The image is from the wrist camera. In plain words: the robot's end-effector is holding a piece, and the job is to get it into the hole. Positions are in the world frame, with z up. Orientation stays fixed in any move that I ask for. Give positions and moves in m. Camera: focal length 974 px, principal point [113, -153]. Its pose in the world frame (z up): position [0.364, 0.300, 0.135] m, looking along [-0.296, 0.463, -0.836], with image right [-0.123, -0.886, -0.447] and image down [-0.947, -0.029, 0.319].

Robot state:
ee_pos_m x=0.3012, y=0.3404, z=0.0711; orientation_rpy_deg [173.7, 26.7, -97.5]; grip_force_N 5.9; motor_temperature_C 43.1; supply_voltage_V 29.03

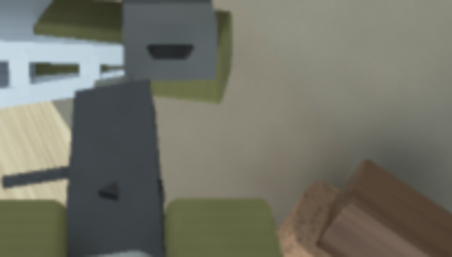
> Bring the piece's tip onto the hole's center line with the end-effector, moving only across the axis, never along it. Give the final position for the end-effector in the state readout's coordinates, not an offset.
x=0.3043, y=0.3339, z=0.0676
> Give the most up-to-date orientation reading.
[173.7, 26.7, -97.5]
